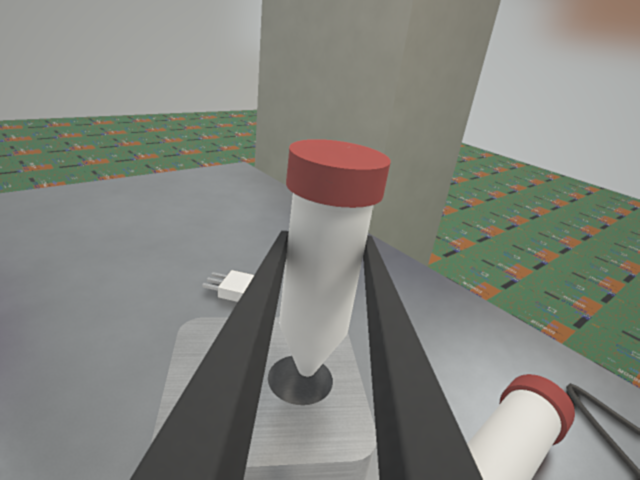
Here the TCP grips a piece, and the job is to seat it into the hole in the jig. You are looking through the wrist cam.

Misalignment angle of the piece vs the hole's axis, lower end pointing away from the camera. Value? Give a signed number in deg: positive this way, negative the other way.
-1
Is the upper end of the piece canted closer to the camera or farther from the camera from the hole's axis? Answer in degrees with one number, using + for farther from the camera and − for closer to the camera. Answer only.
1
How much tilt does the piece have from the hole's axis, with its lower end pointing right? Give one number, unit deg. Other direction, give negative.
-1
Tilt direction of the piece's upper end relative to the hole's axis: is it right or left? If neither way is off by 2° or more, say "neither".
neither
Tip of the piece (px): (306, 370)
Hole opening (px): (300, 378)
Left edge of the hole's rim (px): (268, 374)
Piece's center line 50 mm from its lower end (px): (321, 274)
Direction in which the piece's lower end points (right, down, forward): [-0.13, 0.89, 0.44]
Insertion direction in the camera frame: [-0.11, 0.88, 0.46]
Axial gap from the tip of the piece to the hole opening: 4.7 mm
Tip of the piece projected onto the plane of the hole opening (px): (305, 377)
